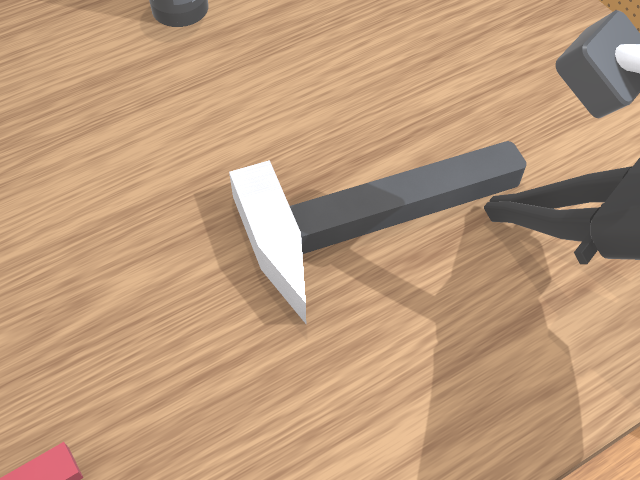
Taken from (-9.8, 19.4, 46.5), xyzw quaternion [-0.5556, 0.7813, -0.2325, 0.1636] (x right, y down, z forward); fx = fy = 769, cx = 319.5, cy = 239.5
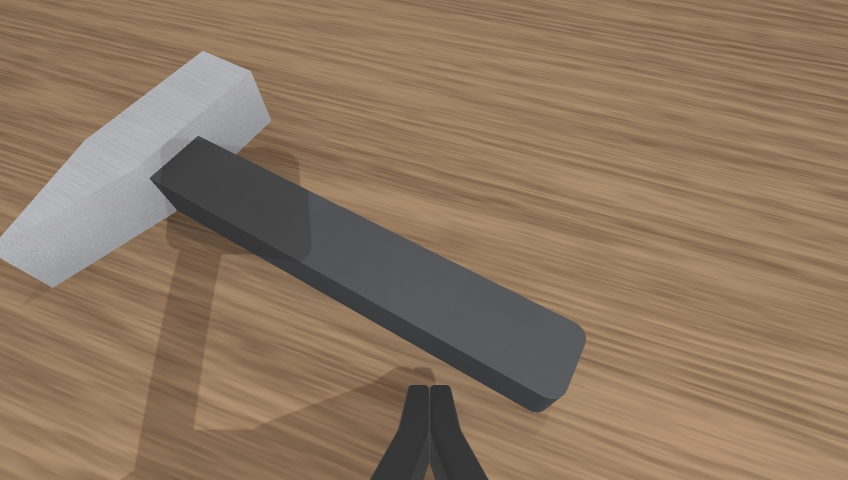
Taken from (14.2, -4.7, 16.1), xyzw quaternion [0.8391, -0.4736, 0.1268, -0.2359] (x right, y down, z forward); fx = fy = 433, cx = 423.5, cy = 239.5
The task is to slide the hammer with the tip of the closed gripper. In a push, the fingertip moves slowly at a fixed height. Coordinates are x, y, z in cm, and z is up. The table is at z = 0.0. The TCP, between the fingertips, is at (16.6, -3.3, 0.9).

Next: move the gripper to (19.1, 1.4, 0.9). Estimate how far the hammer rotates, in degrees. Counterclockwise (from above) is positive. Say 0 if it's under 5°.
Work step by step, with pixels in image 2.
The push goes from (429, 403) to (359, 278).
In image 2, it goes mostly up.
The center of mass is at (180, 157). Projected to the push's height, it's at (186, 166).
The push's line passes right of the center of mass.
Pushing up, right of the center of mass, turns it counterclockwise.
Answer: 8
